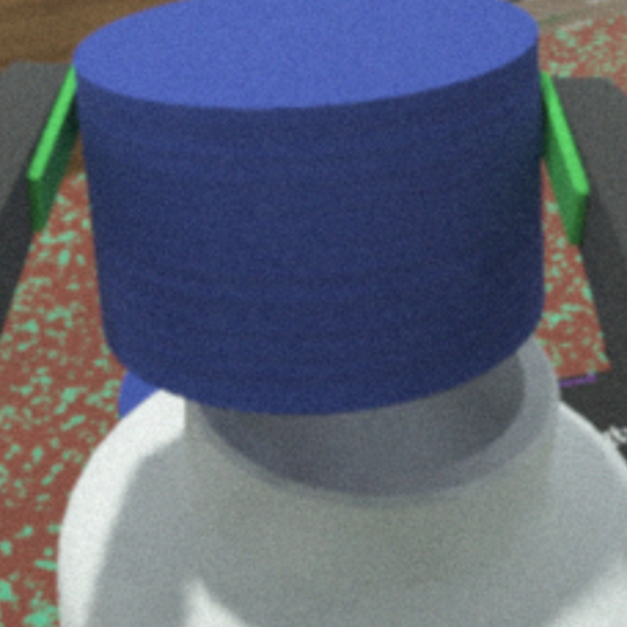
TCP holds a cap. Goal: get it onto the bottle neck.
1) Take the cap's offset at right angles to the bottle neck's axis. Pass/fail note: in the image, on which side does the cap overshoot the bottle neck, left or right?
Left

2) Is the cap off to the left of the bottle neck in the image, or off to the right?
It's off to the left.

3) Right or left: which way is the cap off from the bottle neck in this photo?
It's off to the left.

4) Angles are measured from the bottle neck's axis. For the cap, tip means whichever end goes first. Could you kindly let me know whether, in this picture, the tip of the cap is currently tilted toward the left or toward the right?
The tip is tilted toward the right.

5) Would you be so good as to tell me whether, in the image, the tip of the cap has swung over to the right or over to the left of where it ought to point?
It has swung 5° over to the right.

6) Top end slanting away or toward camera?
away

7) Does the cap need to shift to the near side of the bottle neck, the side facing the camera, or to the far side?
far

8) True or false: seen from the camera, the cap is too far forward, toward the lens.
True

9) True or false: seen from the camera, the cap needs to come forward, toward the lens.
False
